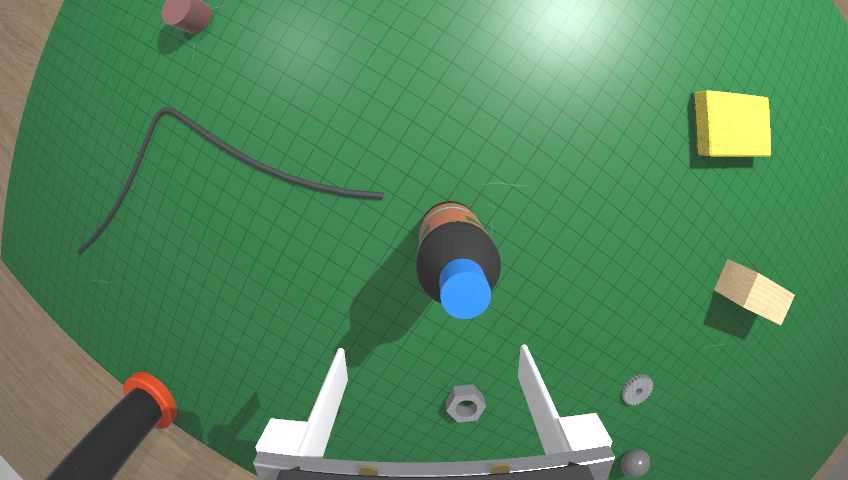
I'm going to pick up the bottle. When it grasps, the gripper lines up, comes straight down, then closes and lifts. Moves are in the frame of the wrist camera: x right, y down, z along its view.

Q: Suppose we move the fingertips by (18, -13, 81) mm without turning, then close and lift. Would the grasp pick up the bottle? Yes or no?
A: No

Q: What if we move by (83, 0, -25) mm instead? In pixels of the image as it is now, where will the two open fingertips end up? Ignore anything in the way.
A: (552, 381) and (704, 359)

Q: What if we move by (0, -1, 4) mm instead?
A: (347, 359) and (517, 356)

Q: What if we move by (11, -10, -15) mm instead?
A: (365, 352) and (554, 346)

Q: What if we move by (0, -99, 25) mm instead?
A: (355, 149) and (507, 146)

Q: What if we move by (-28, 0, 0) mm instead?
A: (286, 360) and (455, 363)
